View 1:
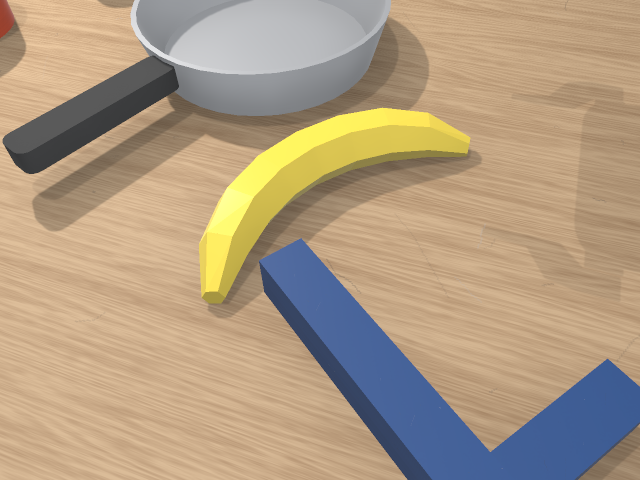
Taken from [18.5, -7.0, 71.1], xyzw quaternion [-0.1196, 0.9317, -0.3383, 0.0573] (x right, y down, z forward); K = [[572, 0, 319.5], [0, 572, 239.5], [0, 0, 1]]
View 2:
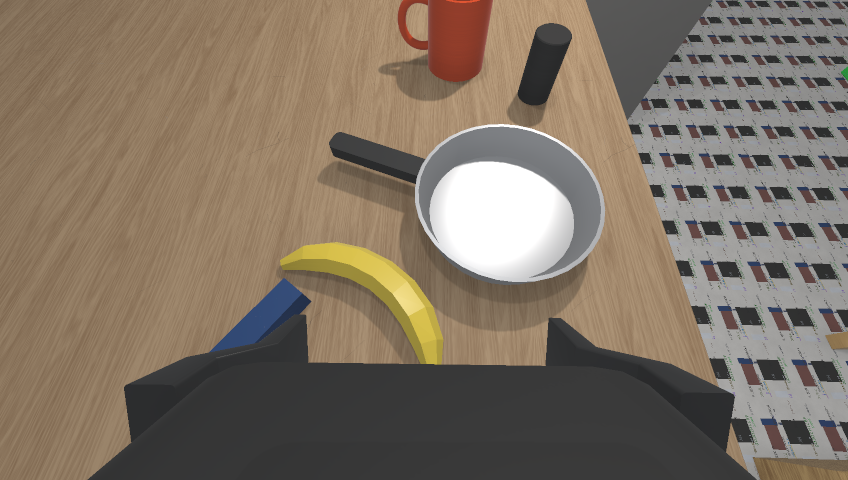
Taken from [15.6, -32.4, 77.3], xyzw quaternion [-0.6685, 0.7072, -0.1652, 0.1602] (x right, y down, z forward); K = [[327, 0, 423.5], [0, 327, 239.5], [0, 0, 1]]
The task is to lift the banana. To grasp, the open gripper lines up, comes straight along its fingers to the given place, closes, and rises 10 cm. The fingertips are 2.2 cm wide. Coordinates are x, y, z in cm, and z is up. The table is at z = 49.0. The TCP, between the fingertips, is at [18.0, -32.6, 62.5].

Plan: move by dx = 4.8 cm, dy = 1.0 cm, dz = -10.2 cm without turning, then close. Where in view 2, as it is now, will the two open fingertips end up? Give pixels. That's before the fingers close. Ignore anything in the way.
[342, 300] and [476, 301]

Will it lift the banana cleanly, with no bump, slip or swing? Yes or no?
No

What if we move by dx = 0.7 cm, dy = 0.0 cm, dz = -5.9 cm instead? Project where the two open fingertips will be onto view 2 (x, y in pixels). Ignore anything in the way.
[339, 344] and [512, 346]

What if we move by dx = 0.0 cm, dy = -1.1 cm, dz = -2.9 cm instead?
[347, 347] and [550, 350]

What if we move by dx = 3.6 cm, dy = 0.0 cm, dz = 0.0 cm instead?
[315, 263] and [530, 265]

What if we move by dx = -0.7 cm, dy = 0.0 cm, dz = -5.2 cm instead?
[335, 367] and [519, 369]
